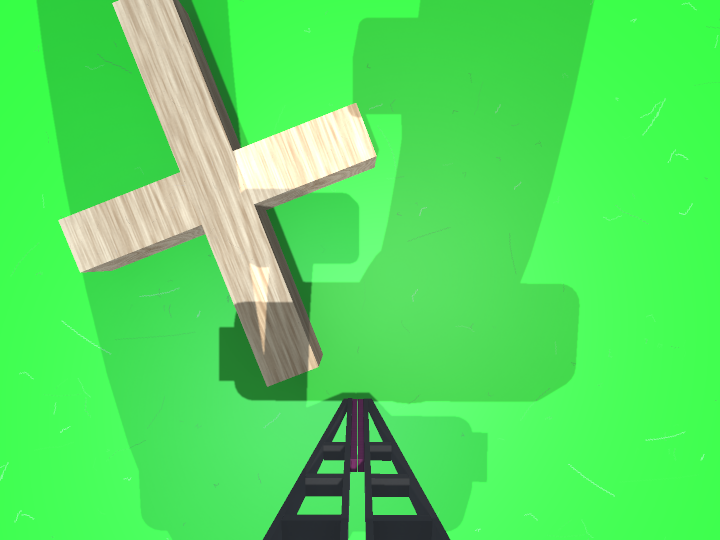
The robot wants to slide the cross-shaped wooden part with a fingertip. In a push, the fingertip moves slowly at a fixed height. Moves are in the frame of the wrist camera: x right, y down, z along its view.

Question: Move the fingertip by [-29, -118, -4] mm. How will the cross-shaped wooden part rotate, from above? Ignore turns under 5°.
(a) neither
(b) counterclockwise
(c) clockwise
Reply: b

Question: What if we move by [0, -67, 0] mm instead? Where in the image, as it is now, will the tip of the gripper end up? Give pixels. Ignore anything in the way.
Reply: [357, 246]

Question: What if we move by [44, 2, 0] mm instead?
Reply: [462, 408]
